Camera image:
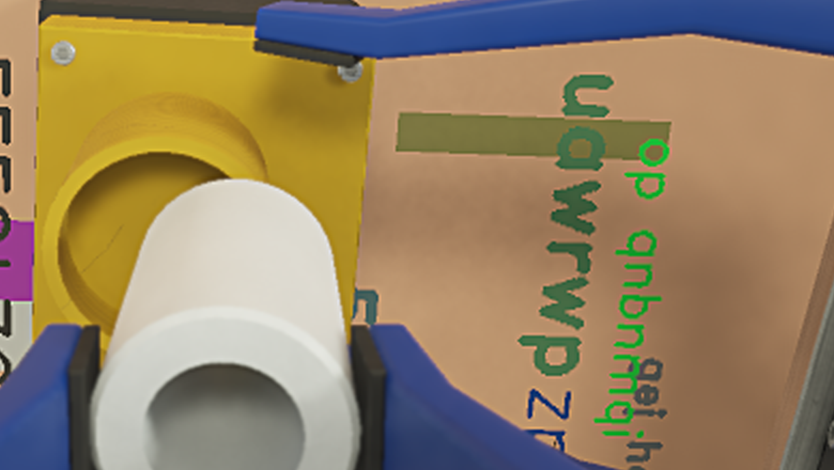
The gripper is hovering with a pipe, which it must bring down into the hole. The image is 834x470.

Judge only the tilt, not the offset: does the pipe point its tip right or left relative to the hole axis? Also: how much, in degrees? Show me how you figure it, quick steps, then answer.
Tip at [235, 273]
50 mm back along its center line: [225, 403]
If it were straight, that would be at [243, 397]
The difference has a component of 17.5 px left
At about 7.52 px/mm, that's 17.5 / 7.52 = 2.3 mm
Its back end leans asin(2.3 / 50) = 3° that way, so its tip points right
Answer: 3 degrees right

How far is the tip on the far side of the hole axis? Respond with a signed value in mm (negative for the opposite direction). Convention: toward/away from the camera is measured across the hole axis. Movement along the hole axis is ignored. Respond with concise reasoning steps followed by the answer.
Tip at [235, 273], hole at [161, 253]
Gap along the axis ≈ 5.5 mm
Pushed straight in, it lands at [235, 263]
Its miss has a component of 7.3 px away from the camera
Scale that way ≈ 5.28 px/mm
Offset = 7.3 / 5.28 = 1.4 mm
Answer: 1.4

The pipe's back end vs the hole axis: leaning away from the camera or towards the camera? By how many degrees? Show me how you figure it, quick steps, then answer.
If it were straight, the pipe would be seen about 19° from end-on
It's seen about 20° from end-on
Its back end leans 20 - 19 = 1° away from the camera, so its tip points towards the camera
Answer: 1 degree away
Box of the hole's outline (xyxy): [57, 152, 265, 350]
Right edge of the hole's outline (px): [265, 256]
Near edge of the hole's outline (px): [164, 151]
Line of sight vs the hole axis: 18 degrees
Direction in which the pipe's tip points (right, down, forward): [0.04, -0.26, 0.97]
